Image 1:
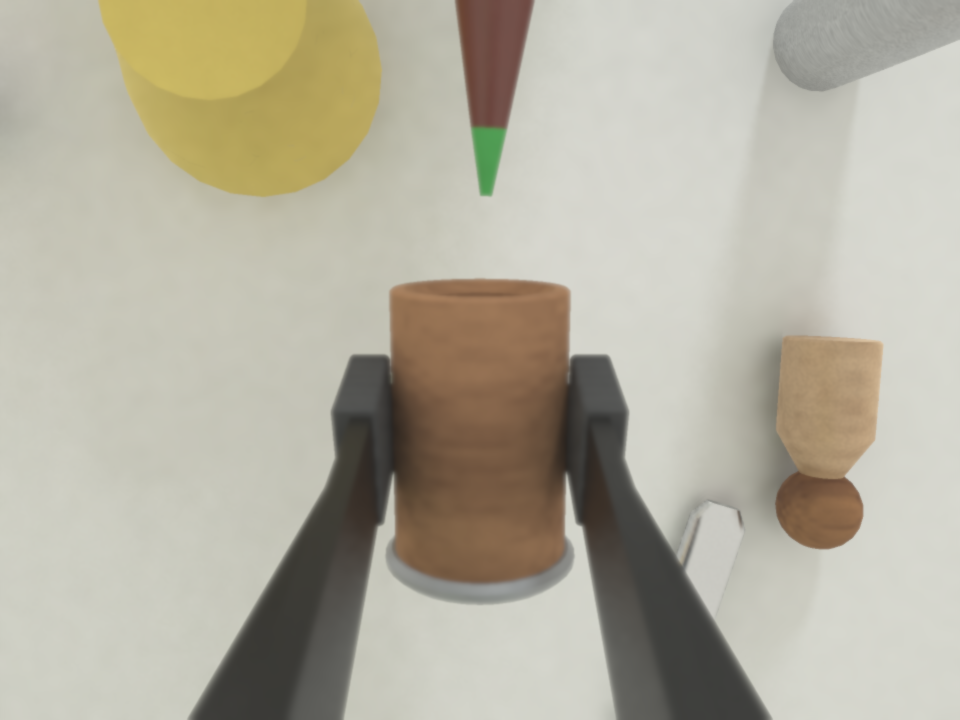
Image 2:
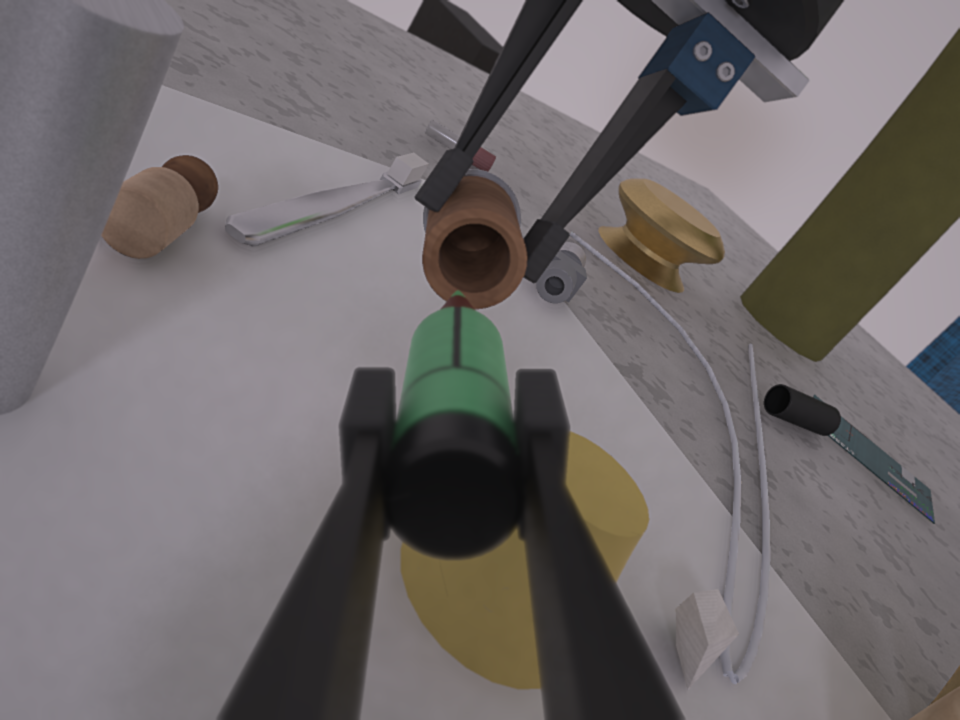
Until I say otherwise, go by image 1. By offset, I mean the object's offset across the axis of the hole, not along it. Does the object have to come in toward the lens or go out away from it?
in
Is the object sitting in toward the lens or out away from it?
out
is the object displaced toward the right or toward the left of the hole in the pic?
toward the right
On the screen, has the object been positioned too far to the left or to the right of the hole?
It has been positioned too far to the right.
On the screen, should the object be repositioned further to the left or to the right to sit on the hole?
It should be repositioned further to the left.
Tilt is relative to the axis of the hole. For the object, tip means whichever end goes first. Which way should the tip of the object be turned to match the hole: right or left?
Right
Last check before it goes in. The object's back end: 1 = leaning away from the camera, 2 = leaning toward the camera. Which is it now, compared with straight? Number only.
2
